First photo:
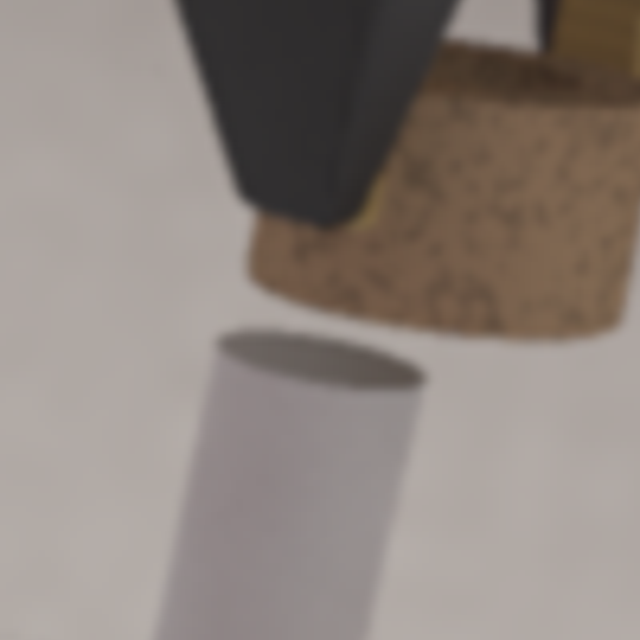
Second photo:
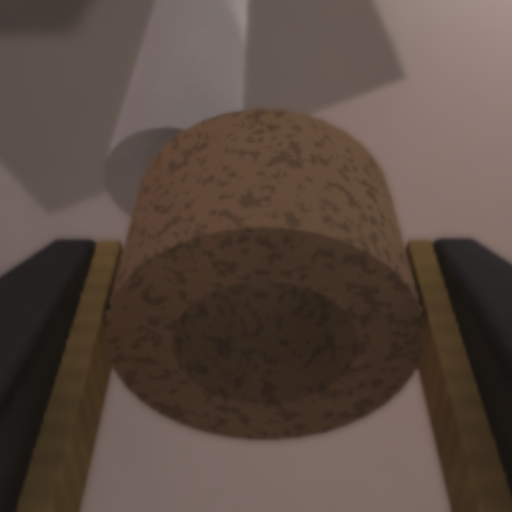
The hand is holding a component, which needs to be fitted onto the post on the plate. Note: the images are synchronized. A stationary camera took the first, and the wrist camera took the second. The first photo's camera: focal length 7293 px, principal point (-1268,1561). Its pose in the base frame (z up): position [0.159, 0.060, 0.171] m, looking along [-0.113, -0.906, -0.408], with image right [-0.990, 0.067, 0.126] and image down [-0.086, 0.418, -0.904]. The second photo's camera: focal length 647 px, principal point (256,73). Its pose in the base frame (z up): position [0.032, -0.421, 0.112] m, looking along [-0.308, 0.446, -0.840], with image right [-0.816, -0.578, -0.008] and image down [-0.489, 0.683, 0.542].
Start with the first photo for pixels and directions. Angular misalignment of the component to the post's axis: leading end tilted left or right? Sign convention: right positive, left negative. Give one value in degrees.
3
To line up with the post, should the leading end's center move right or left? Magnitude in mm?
left, 6 mm
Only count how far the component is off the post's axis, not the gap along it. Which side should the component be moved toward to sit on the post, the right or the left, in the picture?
left
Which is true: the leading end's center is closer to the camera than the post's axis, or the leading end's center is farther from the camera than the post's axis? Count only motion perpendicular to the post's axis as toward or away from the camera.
farther
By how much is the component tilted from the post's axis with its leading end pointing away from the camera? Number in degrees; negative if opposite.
-2
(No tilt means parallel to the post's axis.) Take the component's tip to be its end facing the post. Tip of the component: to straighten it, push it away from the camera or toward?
Away
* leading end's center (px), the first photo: (432,299)
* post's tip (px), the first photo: (321,360)
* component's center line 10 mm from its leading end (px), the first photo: (460,142)
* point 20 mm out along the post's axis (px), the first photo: (390,45)
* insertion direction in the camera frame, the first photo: [-0.13, 0.90, 0.41]
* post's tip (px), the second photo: (171,181)
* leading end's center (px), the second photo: (263,213)
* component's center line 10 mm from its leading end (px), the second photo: (264,298)
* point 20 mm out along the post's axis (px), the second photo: (139,371)
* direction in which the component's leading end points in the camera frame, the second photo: [0.01, -0.49, 0.87]
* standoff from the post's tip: 4 mm
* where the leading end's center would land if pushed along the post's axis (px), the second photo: (263,187)
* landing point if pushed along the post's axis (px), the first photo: (419,353)
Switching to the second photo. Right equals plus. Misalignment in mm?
9 mm
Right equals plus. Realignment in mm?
-9 mm
